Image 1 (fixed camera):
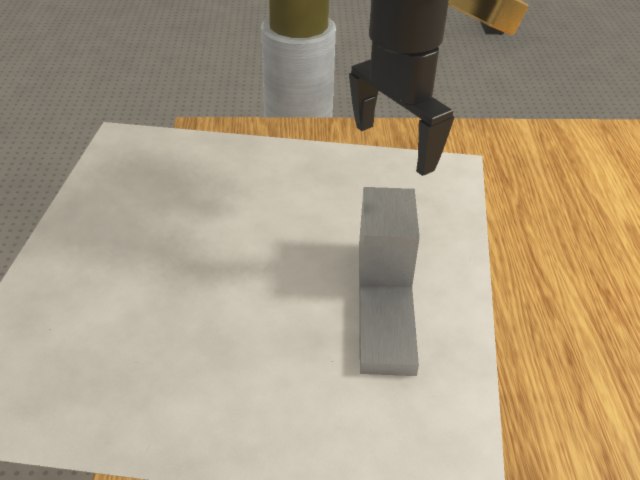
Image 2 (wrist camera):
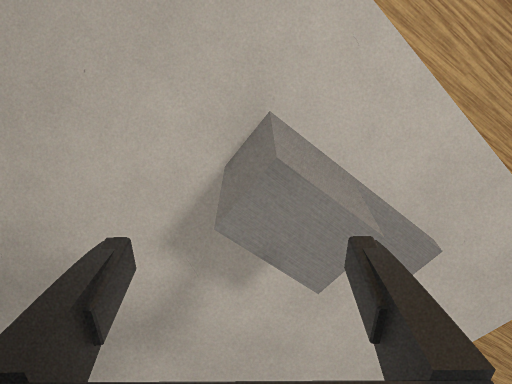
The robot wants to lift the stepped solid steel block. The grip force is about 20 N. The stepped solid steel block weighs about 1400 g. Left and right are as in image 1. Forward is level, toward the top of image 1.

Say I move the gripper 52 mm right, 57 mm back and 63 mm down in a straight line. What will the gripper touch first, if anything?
The stepped solid steel block
